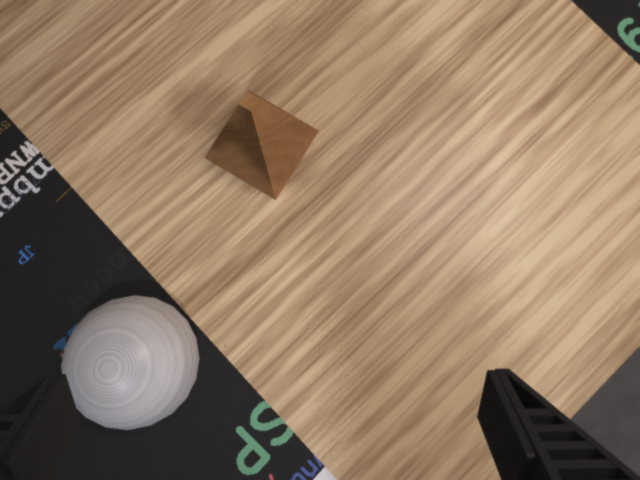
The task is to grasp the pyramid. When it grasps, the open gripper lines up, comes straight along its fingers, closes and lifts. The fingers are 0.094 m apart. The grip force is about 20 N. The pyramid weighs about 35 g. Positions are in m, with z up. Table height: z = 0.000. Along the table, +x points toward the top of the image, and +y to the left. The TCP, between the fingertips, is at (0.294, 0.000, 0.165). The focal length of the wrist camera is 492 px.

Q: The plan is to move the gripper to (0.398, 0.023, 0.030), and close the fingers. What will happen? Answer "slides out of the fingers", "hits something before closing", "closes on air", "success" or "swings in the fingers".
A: slides out of the fingers

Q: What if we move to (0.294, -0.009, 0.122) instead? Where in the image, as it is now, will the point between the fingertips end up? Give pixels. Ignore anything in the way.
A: (316, 369)

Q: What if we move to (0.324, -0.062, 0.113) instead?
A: (468, 276)

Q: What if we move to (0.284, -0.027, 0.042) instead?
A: (352, 367)

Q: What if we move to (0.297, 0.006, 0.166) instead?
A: (252, 382)
